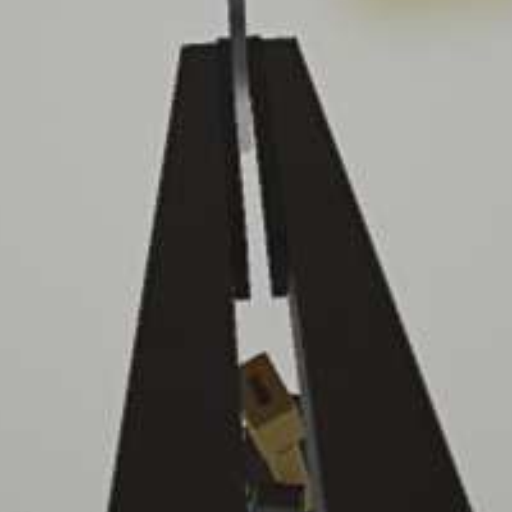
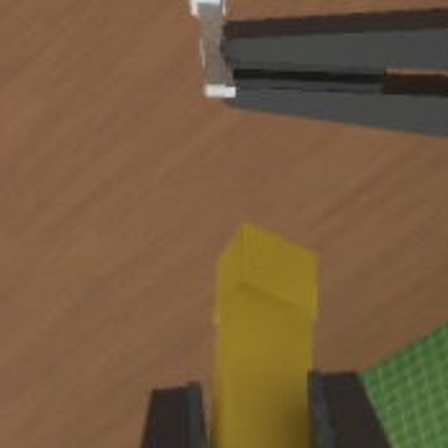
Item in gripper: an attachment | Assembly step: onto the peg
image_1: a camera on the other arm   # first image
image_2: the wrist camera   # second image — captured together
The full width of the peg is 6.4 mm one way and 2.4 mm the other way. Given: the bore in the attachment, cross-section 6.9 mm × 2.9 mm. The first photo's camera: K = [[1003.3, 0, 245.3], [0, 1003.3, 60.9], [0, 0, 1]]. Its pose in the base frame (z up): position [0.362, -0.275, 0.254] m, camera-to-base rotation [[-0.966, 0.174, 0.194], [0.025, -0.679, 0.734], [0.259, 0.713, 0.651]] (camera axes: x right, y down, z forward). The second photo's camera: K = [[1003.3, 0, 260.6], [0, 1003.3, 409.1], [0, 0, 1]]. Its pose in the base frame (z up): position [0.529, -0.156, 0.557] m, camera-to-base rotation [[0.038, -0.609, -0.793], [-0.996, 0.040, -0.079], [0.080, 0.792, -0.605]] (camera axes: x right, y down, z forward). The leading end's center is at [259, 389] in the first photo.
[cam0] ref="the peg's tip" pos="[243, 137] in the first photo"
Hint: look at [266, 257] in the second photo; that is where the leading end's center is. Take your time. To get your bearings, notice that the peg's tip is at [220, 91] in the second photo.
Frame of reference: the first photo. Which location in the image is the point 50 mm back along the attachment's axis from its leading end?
[289, 475]
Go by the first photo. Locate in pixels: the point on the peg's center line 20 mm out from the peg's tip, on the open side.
[248, 217]
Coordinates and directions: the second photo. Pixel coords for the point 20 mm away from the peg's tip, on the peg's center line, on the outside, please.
[226, 129]
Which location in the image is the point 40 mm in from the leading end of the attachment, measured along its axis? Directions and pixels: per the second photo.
[262, 432]
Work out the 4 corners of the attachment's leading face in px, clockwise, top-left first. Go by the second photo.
[244, 219], [317, 253], [287, 293], [216, 261]
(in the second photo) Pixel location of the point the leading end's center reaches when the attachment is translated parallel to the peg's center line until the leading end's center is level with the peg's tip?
[238, 93]
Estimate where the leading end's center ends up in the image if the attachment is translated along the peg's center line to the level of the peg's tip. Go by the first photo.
[246, 155]
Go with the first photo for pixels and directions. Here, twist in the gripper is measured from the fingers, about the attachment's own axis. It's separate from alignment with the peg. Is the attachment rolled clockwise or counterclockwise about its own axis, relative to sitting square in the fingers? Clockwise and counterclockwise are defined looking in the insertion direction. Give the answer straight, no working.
Clockwise
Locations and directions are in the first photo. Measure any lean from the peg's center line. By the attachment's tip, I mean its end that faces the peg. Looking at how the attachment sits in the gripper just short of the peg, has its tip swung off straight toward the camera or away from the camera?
Its tip has swung 5° toward the camera.
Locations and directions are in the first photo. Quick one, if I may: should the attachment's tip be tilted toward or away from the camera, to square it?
Away
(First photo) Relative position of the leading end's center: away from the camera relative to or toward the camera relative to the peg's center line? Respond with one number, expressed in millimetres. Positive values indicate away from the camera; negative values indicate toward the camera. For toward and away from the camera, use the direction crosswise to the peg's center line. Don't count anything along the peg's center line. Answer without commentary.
-3.9
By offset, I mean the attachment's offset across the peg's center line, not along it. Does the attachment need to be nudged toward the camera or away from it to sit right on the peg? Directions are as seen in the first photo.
Away from it
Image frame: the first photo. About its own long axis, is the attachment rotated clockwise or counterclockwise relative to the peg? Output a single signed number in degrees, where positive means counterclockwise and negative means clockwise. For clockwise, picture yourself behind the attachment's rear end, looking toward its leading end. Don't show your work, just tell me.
-22
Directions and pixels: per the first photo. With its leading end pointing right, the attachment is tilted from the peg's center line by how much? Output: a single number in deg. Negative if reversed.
-7
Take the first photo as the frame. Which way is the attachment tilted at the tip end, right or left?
Left
